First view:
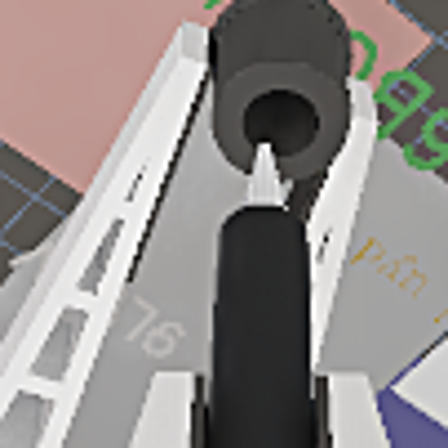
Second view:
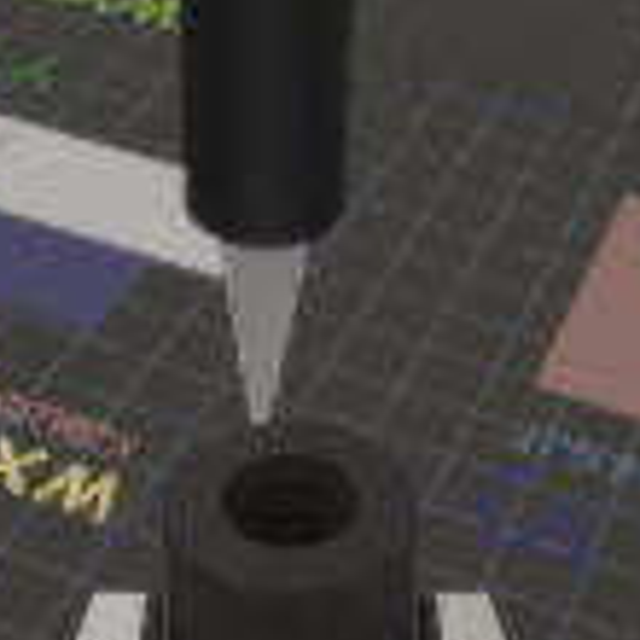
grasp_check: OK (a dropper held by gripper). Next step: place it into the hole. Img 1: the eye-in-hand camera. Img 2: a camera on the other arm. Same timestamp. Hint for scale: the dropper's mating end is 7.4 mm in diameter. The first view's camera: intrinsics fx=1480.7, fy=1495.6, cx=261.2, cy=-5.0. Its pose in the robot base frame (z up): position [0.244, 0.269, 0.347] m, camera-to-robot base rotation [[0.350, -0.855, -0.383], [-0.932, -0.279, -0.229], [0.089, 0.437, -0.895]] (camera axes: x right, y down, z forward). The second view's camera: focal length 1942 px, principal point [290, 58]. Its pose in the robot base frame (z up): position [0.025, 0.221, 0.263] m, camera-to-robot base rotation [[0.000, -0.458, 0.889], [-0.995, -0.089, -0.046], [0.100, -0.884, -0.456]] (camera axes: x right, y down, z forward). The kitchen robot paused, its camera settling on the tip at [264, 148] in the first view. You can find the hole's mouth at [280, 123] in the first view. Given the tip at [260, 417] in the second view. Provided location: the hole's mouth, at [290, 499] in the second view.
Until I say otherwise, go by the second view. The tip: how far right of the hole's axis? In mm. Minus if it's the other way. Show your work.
Tip at [260, 417], hole at [290, 499]
Gap along the axis ≈ 8.3 mm
Pushed straight in, it lands at [260, 500]
Its miss has a component of 30.0 px left
Scale that way ≈ 12.55 px/mm
Offset = 30.0 / 12.55 = 2.4 mm
Answer: -2.4
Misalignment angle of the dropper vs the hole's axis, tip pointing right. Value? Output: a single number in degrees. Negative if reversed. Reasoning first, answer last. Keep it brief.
Tip at [260, 417]
30 mm back along its center line: [266, 91]
If it were straight, that would be at [256, 77]
The difference has a component of 9.2 px right
At about 14.29 px/mm, that's 9.2 / 14.29 = 0.6 mm
Its rear end leans asin(0.6 / 30) = 1° that way, so its tip points left
Answer: -1
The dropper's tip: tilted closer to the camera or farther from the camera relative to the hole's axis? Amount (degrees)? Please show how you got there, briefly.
If it were straight, the dropper would be seen about 52° from end-on
It's seen about 48° from end-on
Its rear end leans 52 - 48 = 4° closer to the camera, so its tip points farther from the camera
Answer: farther, 4°
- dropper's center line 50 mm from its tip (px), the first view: [261, 405]
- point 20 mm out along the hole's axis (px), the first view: [281, 198]
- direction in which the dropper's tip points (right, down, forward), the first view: [0.01, -0.48, 0.88]
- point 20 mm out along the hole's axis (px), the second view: [290, 291]
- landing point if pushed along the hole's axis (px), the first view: [265, 118]
